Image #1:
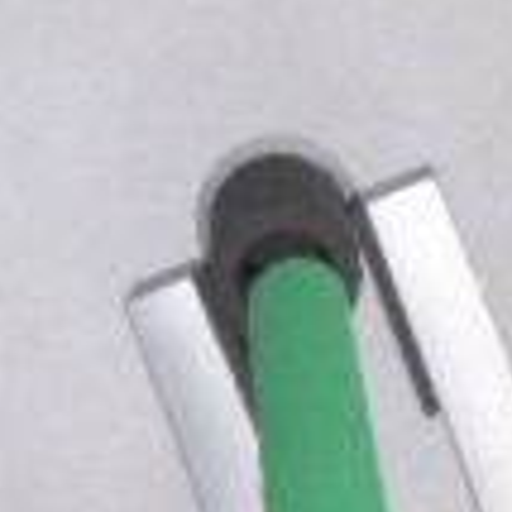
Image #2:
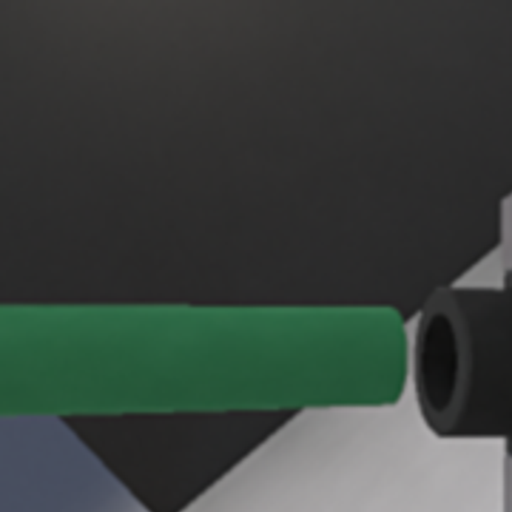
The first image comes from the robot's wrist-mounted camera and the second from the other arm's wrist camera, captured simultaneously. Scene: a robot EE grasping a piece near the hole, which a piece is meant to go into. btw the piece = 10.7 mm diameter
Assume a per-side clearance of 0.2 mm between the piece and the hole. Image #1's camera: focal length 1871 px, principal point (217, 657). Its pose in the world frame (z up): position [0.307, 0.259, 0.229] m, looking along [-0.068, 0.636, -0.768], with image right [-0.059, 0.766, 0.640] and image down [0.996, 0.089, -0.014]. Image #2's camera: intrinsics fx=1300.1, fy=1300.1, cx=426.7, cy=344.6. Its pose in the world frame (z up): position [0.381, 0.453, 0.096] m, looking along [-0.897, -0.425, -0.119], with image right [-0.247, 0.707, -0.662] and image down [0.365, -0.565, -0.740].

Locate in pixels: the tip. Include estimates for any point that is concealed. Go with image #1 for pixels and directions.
(297, 306)
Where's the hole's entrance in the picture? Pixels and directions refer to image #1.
(285, 279)
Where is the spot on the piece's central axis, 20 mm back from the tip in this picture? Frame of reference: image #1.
(308, 384)
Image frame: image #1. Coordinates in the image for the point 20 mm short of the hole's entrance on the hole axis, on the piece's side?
(294, 341)
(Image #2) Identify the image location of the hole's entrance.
(438, 362)
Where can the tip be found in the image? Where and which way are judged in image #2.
(389, 356)
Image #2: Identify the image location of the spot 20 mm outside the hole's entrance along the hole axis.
(263, 360)
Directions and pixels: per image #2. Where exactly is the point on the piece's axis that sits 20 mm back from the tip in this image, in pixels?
(209, 358)
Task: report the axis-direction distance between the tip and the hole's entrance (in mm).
6.3
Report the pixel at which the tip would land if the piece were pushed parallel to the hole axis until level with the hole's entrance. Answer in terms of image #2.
(443, 357)
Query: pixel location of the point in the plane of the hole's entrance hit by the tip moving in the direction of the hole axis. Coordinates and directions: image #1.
(295, 287)
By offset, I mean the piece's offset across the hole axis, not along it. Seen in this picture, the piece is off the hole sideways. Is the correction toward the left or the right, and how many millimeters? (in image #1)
Toward the left, 0.9 mm
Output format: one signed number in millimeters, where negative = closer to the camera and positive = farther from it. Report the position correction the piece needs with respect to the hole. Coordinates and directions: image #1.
-1.1
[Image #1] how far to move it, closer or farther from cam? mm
closer, 1.1 mm
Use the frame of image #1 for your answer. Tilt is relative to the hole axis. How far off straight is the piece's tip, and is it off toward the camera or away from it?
3°, toward the camera
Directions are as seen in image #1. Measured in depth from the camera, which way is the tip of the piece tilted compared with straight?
Toward the camera
